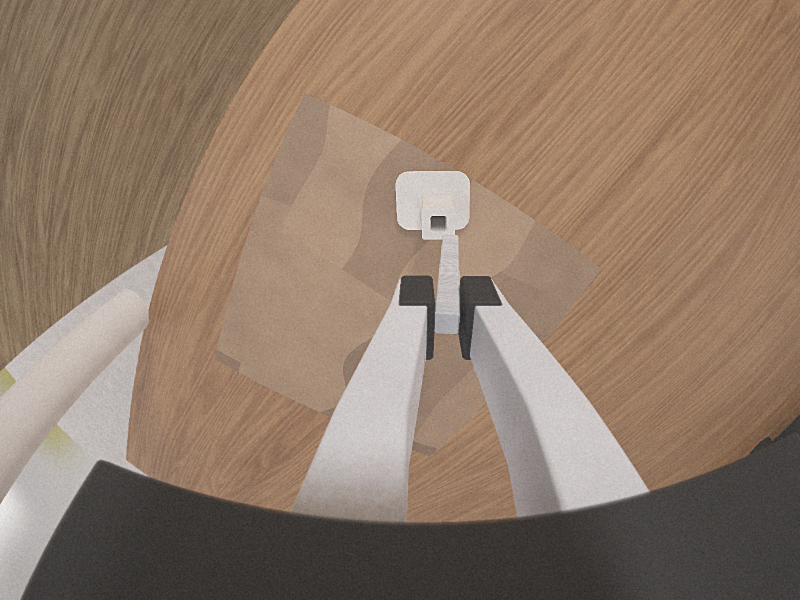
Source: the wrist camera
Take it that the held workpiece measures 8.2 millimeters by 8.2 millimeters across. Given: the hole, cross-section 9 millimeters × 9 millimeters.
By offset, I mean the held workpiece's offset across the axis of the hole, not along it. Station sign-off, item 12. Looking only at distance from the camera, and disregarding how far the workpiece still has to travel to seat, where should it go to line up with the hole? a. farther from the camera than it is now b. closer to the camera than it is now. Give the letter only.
b
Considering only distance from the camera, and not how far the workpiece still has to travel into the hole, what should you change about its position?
Move it closer to the camera
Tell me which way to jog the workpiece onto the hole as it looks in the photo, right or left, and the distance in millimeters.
Left, 4.9 millimeters
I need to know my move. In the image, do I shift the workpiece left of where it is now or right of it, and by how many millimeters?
Left of it, 4.9 mm
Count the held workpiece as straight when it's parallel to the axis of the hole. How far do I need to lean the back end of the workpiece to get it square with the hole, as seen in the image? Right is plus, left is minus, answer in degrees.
4°
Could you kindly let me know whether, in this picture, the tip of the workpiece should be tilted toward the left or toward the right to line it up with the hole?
The tip should be tilted toward the left.
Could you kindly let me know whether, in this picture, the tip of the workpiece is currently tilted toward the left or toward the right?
The tip is tilted toward the right.
